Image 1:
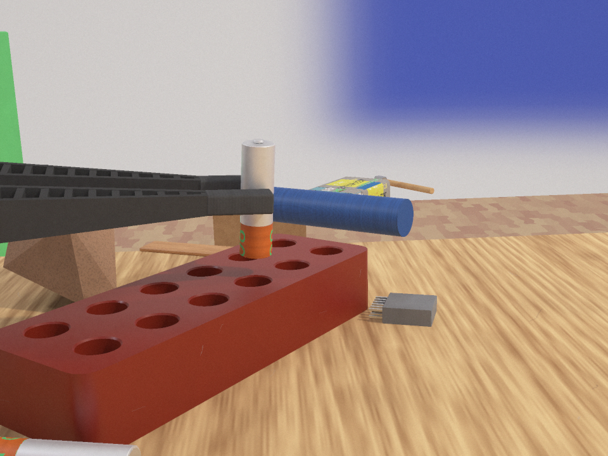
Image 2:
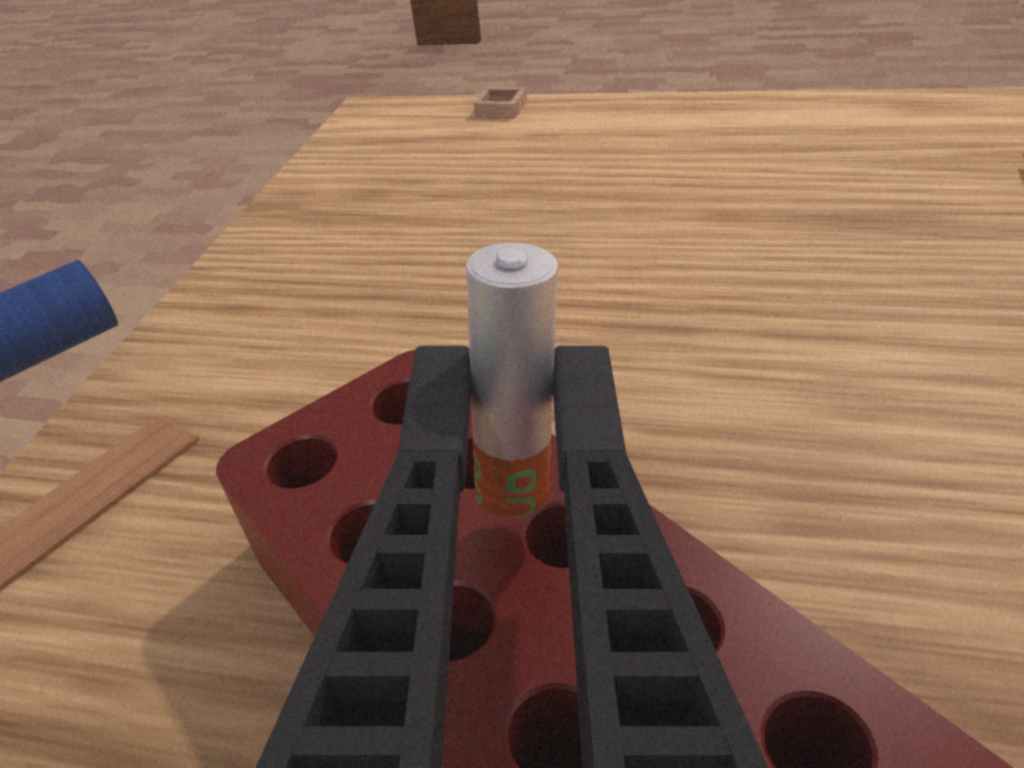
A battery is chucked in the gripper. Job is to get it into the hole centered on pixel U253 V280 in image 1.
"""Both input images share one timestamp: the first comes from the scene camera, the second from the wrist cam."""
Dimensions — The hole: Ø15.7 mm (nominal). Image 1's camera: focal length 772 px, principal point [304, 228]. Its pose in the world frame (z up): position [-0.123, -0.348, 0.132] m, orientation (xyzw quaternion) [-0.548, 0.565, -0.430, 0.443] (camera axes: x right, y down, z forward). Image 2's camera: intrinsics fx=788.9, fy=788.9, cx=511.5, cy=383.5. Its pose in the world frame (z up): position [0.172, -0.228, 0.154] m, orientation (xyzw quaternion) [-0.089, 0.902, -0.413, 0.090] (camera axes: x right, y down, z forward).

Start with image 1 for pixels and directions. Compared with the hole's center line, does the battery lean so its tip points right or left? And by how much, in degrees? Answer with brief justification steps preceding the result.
Tip at [255, 253]
50 mm back along its center line: [258, 142]
If it were straight, that would be at [250, 141]
The difference has a component of 7.9 px right
At about 2.35 px/mm, that's 7.9 / 2.35 = 3.4 mm
Its back end leans asin(3.4 / 50) = 4° that way, so its tip points left
Final answer: 4° left
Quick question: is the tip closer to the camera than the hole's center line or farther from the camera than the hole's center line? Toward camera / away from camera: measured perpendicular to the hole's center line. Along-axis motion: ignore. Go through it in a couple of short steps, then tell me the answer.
Image 1: tip at [255, 253], hole at [253, 280]
Image 2: tip at [512, 491], hole at [564, 533]
Let g be the gap along the axis, d the offset away from image 1's camera, and s the offset to the right in image 1
s ≈ 1.7 mm
In image 1 it looks 11.9 mm out along the axis: 0.95 g + 0.3 d = 11.9
In image 2 it looks -9.6 mm across the axis (right is positive): -0.98 d + 0.17 s = -9.6
Solving: g = 9.3 mm, d = 10.1 mm
Final answer: Farther
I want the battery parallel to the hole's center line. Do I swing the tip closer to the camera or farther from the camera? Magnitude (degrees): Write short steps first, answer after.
If it were straight, the battery would be seen about 74° from end-on
It's seen about 70° from end-on
Its back end leans 74 - 70 = 4° closer to the camera, so its tip points farther from the camera
Final answer: 4° closer
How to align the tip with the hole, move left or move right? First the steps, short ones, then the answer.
Tip at [255, 253], hole at [253, 280]
Gap along the axis ≈ 9.3 mm
Pushed straight in, it lands at [256, 273]
Its miss has a component of 3.8 px right
Scale that way ≈ 2.28 px/mm
Offset = 3.8 / 2.28 = 1.7 mm
Final answer: Left
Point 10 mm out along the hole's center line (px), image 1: [252, 258]
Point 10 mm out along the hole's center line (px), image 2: [562, 499]
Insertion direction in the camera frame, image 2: [0.09, 0.76, 0.64]
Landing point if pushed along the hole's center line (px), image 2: [516, 522]
